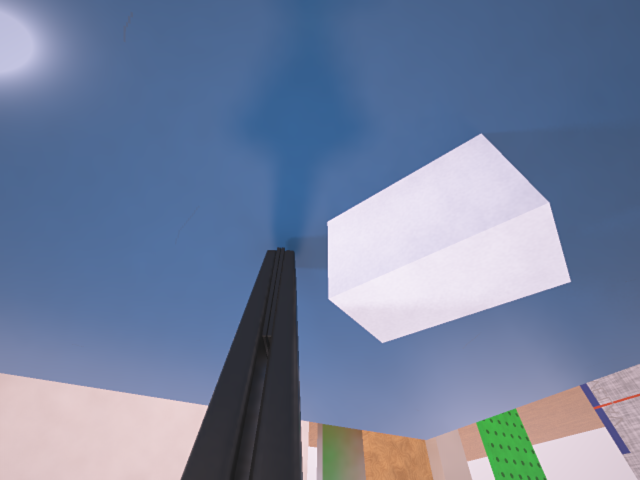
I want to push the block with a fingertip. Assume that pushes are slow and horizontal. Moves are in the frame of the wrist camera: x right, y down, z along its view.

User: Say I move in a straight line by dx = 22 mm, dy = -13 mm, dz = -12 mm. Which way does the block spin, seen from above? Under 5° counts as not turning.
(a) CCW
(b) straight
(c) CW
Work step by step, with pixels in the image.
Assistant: The push goes from (282, 262) to (350, 221).
In the image, it goes mostly right.
The center of mass is at (427, 246). Projected to the push's height, it's at (418, 222).
The push's line passes above the center of mass.
Pushing right, above the center of mass, turns it clockwise.
Answer: c

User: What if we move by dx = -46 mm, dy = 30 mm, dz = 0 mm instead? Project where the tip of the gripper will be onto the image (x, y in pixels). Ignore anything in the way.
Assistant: (148, 352)

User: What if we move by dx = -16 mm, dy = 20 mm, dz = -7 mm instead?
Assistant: (228, 327)

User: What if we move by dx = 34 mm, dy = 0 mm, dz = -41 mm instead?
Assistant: (430, 278)
